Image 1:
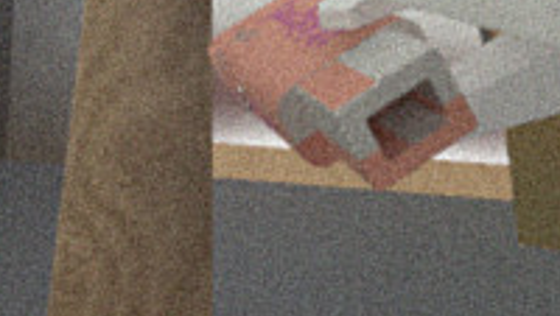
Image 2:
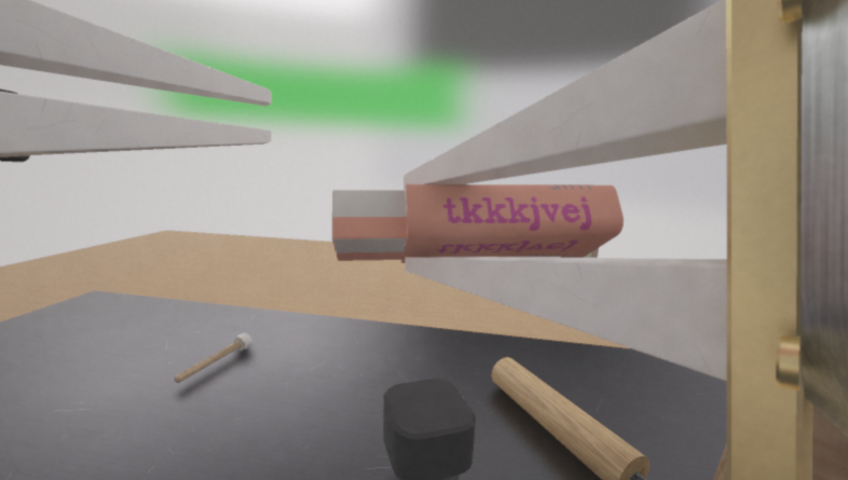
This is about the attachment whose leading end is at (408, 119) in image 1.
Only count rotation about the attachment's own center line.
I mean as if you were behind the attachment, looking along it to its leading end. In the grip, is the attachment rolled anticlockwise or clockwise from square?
clockwise

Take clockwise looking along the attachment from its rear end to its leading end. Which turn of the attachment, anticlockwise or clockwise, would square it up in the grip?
anticlockwise

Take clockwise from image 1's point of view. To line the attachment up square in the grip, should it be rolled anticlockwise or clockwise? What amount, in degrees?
clockwise, 20.8 degrees

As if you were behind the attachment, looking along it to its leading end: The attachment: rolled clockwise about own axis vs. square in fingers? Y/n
yes
